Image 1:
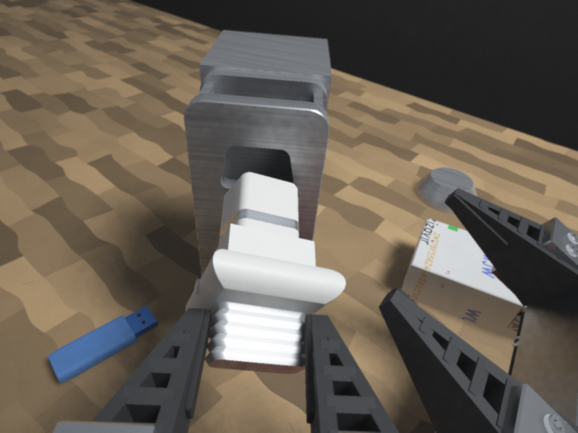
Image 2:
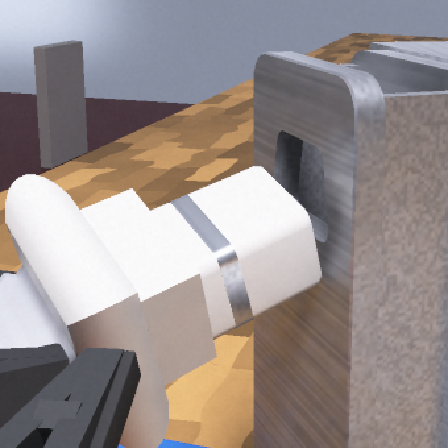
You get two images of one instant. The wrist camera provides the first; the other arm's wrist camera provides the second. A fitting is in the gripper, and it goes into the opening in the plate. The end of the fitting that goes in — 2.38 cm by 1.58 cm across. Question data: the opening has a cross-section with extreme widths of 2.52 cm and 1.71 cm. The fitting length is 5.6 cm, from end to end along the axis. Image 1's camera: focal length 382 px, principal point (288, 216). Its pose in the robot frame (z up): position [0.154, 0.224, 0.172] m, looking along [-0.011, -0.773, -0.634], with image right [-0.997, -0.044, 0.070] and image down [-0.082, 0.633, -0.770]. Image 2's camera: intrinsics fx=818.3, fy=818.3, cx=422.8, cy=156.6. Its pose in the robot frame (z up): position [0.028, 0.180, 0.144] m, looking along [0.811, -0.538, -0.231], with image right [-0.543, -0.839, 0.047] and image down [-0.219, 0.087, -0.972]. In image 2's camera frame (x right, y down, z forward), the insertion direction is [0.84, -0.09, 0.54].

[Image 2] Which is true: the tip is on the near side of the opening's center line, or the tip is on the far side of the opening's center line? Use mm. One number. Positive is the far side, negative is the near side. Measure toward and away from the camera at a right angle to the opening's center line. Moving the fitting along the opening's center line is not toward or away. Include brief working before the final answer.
Image 2: tip at (286, 218), opening at (298, 182)
Image 1: tip at (264, 191), opening at (257, 170)
Let g be the gap along the axis, d the offset away from image 2's camera, and s the offset downward in image 2
s ≈ 6.3 mm
In image 2 it looks 2.9 mm out along the axis: 0.92 g + 0.4 d - 0.01 s = 2.9
In image 1 it looks 3.4 mm across the axis (right is positive): -0.9 d + 0.45 s = 3.4
Solving: g = 3.5 mm, d = -0.6 mm
Answer: -0.6
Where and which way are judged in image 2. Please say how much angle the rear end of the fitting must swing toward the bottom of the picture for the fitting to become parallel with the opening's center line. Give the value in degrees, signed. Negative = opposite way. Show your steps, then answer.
Tip at (286, 218)
30 mm back along its center line: (130, 292)
If it were straight, that would be at (117, 241)
The difference has a component of 52.8 px toward the bottom of the picture
At about 6.07 px/mm, that's 52.8 / 6.07 = 8.7 mm
Its rear end leans asin(8.7 / 30) = 17° that way, so its tip points toward the top of the picture
Answer: -17
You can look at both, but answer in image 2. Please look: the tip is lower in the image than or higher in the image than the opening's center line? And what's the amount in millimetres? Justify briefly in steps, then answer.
Tip at (286, 218), opening at (298, 182)
Gap along the axis ≈ 3.6 mm
Pushed straight in, it lands at (303, 216)
Its miss has a component of 33.6 px toward the bottom of the picture
Scale that way ≈ 5.35 px/mm
Offset = 33.6 / 5.35 = 6.3 mm
Answer: 6.3 mm lower
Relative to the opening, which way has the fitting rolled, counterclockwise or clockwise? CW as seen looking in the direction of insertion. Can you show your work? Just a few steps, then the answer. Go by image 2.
Across its tip, its midline runs from (255, 187) to (319, 252)
Matched to the opening, that would run from (259, 203) to (316, 235)
So it's rolled about 19° clockwise
Answer: Clockwise
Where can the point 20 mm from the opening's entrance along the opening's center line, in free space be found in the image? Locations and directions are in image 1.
(250, 207)
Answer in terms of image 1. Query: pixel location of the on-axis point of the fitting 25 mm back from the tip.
(261, 257)
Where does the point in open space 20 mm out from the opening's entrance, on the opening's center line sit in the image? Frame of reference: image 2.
(193, 194)
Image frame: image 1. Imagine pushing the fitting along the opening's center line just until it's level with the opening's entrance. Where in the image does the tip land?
(265, 185)
